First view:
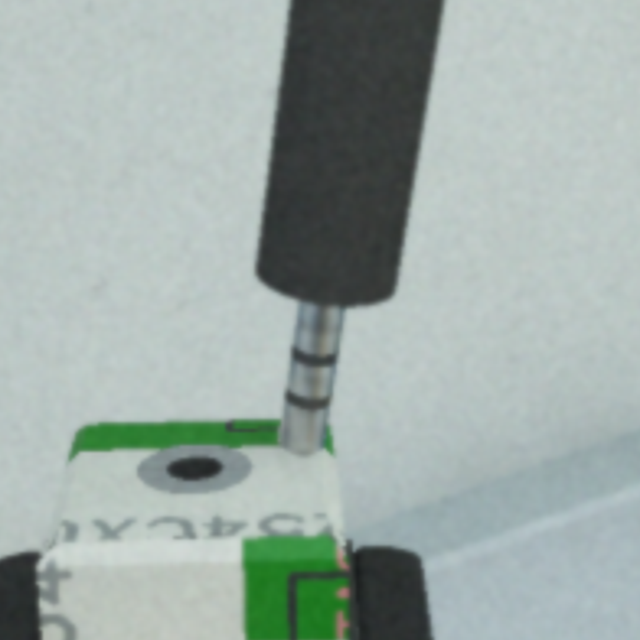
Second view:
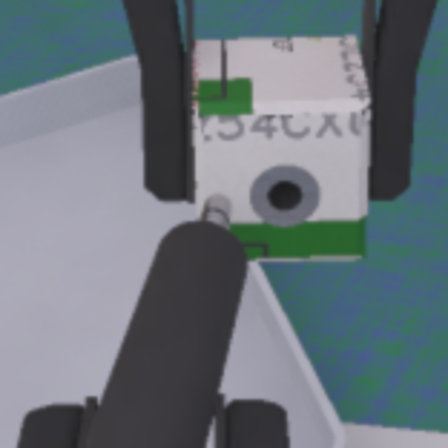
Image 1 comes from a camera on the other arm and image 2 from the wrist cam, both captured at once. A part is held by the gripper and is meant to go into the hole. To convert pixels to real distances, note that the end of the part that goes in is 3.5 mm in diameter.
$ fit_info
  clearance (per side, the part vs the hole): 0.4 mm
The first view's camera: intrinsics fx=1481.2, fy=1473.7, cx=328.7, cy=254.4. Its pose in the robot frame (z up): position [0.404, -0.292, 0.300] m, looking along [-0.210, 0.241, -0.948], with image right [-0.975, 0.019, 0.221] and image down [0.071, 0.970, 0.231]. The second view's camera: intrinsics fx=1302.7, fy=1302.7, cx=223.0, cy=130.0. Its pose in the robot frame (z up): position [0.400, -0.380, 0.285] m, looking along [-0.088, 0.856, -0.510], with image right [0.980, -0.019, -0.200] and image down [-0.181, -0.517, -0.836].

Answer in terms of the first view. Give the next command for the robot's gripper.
Swing the part's rear end 7.9° left and 4.7° away from the camera, pivoting on its leading end. Move the part 8 mm left. Then push it straight in.
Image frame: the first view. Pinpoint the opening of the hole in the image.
(194, 468)
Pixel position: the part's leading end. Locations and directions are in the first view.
(300, 448)
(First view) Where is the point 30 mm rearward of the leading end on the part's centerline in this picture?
(358, 63)
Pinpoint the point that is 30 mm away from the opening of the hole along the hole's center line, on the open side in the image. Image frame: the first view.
(180, 73)
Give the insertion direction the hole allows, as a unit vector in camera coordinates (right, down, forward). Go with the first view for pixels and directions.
[0.01, 0.96, 0.29]
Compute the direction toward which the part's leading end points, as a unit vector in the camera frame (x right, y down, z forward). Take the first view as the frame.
[-0.14, 0.92, 0.36]
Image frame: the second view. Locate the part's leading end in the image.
(219, 204)
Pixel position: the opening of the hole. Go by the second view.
(285, 195)
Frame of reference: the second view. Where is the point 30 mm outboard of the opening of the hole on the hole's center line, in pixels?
(299, 349)
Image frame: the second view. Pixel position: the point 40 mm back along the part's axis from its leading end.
(160, 399)
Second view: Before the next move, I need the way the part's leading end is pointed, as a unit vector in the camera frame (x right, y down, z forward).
[0.13, -0.40, 0.91]
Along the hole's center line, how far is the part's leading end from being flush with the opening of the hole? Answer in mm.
1 mm
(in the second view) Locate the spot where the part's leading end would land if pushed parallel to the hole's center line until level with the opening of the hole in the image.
(219, 199)
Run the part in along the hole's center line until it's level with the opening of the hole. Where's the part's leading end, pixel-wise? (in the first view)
(300, 464)
